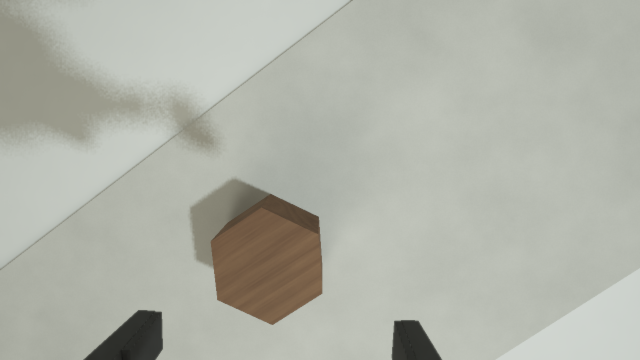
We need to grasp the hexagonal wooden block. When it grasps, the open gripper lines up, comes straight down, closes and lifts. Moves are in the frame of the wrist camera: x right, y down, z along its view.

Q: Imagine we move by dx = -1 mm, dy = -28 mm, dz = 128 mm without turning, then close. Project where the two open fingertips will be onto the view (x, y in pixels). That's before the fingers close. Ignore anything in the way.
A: (244, 202) and (351, 206)

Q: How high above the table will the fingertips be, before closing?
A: 24 mm

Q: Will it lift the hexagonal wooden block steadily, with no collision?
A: No
